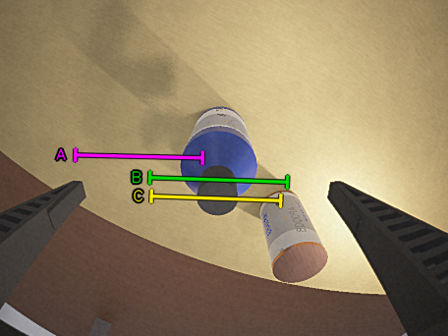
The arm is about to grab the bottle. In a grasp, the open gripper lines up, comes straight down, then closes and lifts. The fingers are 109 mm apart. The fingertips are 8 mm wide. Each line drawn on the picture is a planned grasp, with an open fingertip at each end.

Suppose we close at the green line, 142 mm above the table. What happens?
It's held firmly, and lifts cleanly.
